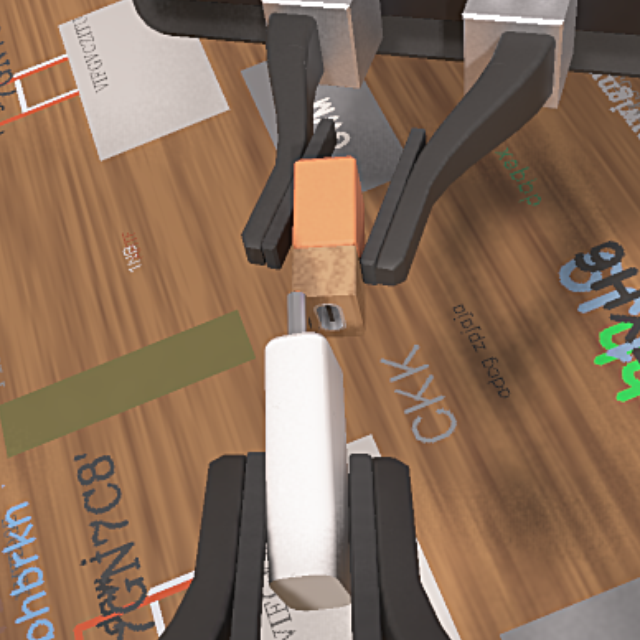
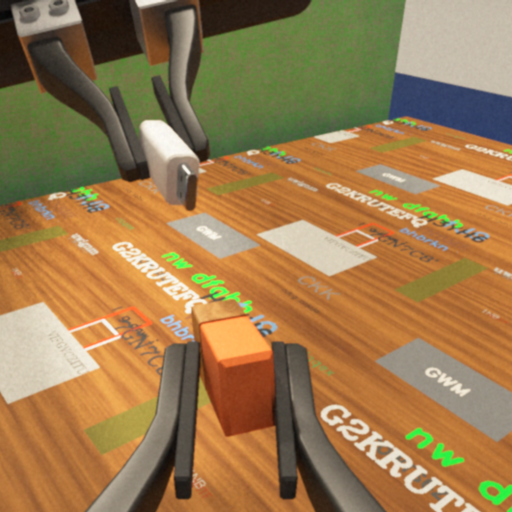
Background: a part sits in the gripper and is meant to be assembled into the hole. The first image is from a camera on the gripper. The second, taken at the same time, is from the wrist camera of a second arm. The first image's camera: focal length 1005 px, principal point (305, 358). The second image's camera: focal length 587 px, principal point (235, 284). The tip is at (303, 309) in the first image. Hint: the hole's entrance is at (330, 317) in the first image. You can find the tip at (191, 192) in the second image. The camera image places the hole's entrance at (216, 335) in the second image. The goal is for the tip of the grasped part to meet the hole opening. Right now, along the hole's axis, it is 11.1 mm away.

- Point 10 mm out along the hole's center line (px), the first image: (329, 379)
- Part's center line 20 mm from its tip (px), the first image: (307, 457)
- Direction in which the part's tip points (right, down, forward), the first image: [-0.03, -0.85, 0.52]
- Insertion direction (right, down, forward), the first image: [0.02, -0.93, 0.37]
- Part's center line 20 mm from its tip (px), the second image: (167, 161)
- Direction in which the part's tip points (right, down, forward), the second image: [0.33, 0.48, -0.81]
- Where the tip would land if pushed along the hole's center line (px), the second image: (203, 205)
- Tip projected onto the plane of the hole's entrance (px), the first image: (304, 229)

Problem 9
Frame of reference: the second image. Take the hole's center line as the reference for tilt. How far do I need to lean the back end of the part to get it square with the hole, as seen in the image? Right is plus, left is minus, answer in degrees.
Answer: 5°

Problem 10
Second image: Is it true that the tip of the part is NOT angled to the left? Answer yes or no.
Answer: yes

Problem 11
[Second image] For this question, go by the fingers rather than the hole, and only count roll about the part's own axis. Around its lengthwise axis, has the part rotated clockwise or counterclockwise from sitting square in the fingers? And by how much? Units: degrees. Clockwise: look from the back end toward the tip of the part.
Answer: 16 degrees counterclockwise

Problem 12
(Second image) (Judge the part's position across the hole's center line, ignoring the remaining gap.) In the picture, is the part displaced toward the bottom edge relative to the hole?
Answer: No

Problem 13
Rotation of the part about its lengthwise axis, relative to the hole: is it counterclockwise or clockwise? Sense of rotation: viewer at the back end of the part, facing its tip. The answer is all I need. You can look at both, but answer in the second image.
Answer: Counterclockwise

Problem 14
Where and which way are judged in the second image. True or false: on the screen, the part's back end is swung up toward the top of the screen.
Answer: True
